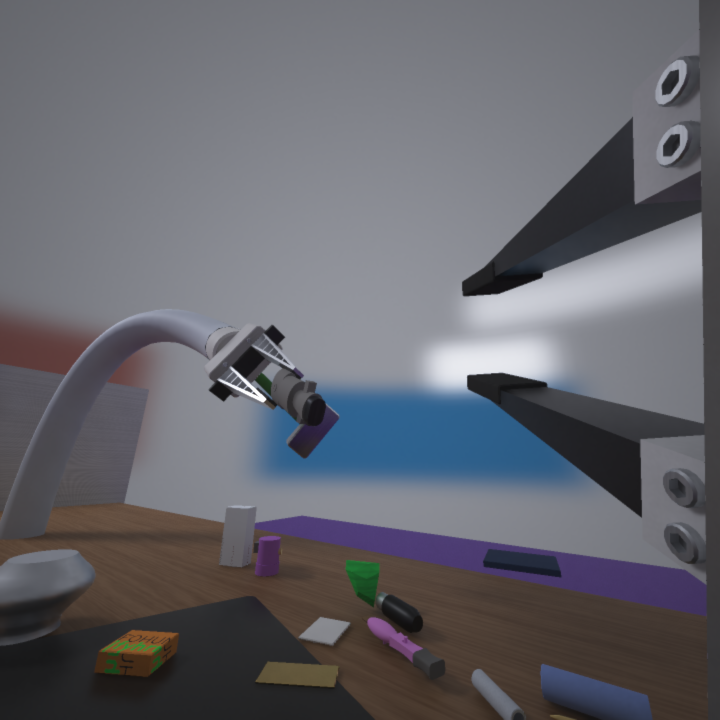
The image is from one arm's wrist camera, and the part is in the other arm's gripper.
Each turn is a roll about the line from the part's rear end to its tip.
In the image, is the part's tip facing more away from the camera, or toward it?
Toward

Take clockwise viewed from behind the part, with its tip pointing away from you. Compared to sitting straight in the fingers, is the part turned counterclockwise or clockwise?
Clockwise

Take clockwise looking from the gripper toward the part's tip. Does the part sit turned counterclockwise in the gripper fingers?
No
